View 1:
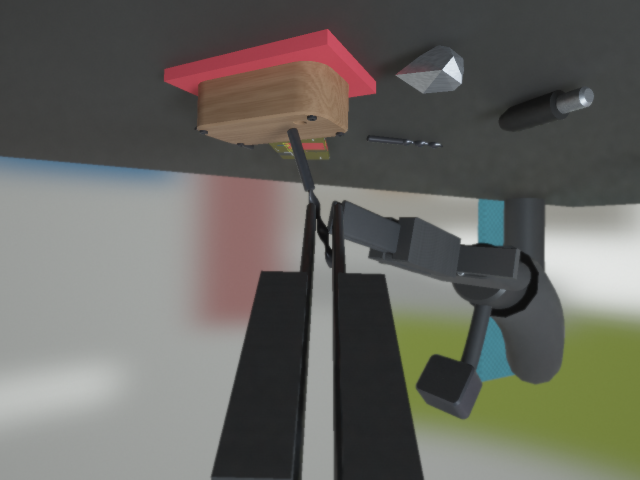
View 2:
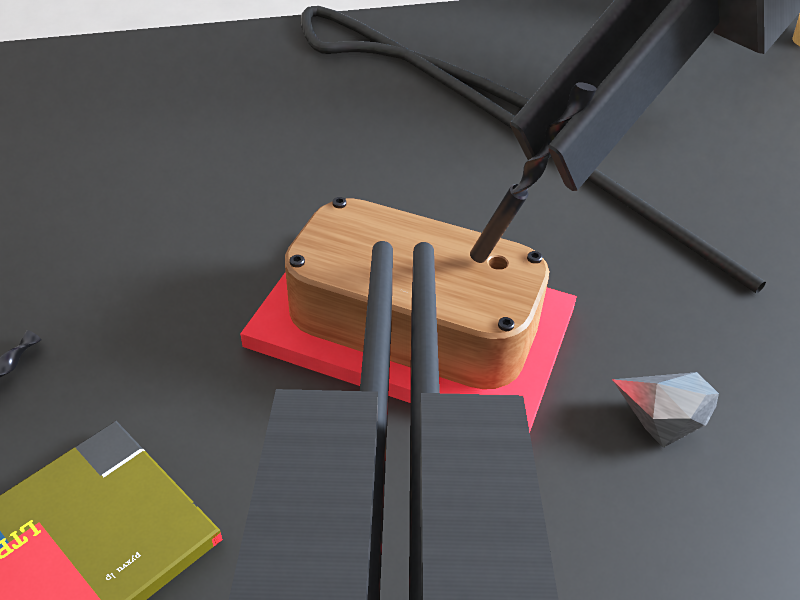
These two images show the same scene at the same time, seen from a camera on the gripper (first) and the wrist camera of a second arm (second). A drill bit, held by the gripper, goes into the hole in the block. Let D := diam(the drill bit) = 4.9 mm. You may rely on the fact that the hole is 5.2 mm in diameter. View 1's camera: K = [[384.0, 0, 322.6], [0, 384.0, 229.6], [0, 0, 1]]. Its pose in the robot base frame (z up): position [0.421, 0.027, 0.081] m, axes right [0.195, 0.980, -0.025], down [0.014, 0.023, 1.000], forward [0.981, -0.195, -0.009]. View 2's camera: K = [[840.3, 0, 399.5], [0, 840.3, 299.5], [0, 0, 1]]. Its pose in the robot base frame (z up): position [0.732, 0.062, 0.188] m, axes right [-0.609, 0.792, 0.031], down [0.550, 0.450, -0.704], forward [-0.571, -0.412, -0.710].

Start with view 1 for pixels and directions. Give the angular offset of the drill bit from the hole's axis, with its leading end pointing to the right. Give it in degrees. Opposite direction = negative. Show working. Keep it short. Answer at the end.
Leading end at (291, 129)
50 mm back along its center line: (324, 238)
If it were straight, that would be at (288, 243)
The difference has a component of 35.3 px to the right
At about 2.31 px/mm, that's 35.3 / 2.31 = 15.3 mm
Its back end leans asin(15.3 / 50) = 18° that way, so its leading end points to the left
Answer: -18
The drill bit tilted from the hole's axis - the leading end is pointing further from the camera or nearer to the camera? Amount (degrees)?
further, 6°
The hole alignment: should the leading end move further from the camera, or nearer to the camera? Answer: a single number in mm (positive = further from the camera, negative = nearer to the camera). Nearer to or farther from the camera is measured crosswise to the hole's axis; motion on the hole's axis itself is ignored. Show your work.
View 1: leading end at (291, 129), hole at (300, 122)
View 2: leading end at (477, 256), hole at (497, 262)
Let g be the gap along the axis, d the offset away from view 1's camera, and s the offset to the right in view 1
s ≈ -3.4 mm
In view 1 it looks 3.1 mm out along the axis: 0.96 g + 0.28 d = 3.1
In view 2 it looks 0.8 mm out along the axis: 0.74 g - 0.49 d - 0.45 s = 0.8
Solving: g = 1.9 mm, d = 4.4 mm
Answer: -4.4
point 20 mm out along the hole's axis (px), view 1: (298, 169)
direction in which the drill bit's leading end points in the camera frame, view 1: [-0.29, -0.95, 0.08]
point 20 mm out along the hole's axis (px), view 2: (506, 204)
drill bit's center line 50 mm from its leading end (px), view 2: (559, 128)
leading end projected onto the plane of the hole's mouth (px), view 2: (476, 261)
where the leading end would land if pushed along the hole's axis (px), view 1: (292, 125)
